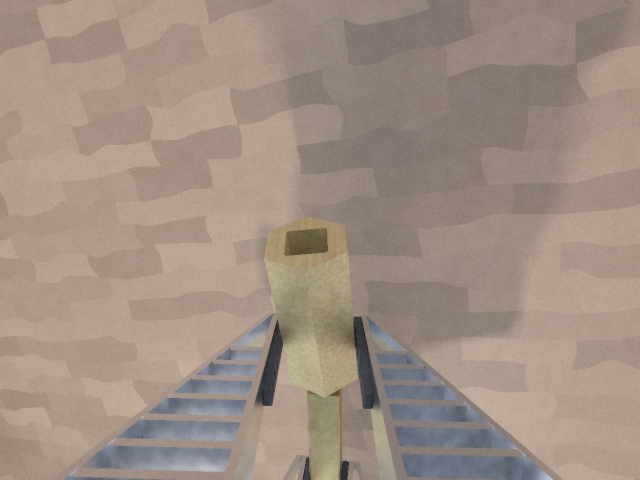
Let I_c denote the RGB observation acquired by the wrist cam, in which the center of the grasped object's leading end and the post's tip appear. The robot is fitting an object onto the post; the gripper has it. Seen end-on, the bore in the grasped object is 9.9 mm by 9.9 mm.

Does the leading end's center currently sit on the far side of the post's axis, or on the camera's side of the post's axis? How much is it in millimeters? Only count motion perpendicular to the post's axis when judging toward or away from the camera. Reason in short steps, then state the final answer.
Leading end at (324, 365), post at (324, 385)
Gap along the axis ≈ 6.6 mm
Pushed straight on, it lands at (324, 385)
Its miss has a component of 0.1 px towards the camera
Scale that way ≈ 2.08 px/mm
Offset = 0.1 / 2.08 = 0.0 mm
Answer: 0.0 mm
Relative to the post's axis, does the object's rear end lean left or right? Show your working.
Leading end at (324, 365)
30 mm back along its center line: (313, 289)
If it were straight, that would be at (322, 270)
The difference has a component of 9.1 px left
At about 3.8 px/mm, that's 9.1 / 3.8 = 2.4 mm
Its rear end leans asin(2.4 / 30) = 5° that way, so its leading end points right
Answer: Left
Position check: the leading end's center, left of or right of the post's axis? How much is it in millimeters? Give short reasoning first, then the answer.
Leading end at (324, 365), post at (324, 385)
Gap along the axis ≈ 6.6 mm
Pushed straight on, it lands at (324, 385)
Its miss has a component of 0.1 px left
Scale that way ≈ 3.35 px/mm
Offset = 0.1 / 3.35 = 0.0 mm
Answer: 0.0 mm
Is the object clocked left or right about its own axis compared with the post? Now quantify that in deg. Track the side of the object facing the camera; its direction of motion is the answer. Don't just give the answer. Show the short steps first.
Across its leading end, its midline runs from (292, 368) to (356, 363)
Matched to the post, that would run from (293, 364) to (356, 366)
So it's rolled about 7° right
Answer: Right, 7°
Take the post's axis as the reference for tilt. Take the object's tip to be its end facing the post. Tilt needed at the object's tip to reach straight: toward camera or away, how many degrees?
Toward, 18°
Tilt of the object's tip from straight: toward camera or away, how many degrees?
Away, 18°
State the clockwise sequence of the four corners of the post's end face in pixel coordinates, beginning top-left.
(311, 374), (342, 376), (339, 396), (306, 394)
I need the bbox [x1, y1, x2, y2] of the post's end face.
[306, 374, 342, 396]
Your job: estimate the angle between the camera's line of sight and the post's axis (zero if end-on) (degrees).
54°
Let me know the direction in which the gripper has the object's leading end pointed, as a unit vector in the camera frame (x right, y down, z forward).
[0.10, 0.81, 0.58]
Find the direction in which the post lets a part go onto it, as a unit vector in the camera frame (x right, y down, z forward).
[0.02, 0.96, 0.29]
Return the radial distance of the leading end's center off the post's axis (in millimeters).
0.1 mm
